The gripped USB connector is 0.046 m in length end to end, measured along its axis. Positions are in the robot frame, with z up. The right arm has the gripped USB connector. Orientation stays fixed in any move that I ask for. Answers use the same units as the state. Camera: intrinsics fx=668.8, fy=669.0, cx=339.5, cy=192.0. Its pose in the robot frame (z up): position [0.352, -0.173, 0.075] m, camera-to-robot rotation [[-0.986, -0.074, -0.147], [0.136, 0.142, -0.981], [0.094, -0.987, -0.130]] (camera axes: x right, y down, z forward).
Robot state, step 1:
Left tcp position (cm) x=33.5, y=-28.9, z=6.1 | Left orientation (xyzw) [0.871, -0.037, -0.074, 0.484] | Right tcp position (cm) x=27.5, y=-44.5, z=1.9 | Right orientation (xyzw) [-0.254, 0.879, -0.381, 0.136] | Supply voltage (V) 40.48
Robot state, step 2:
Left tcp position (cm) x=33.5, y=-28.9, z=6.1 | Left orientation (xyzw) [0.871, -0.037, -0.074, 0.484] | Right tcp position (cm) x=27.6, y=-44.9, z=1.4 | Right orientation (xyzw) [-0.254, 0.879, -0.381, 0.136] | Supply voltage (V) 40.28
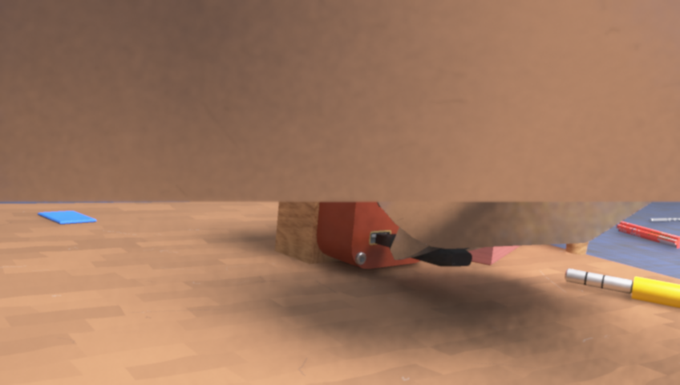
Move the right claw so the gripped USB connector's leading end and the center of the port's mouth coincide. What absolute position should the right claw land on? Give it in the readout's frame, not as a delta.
x=27.8, y=-45.1, z=1.4
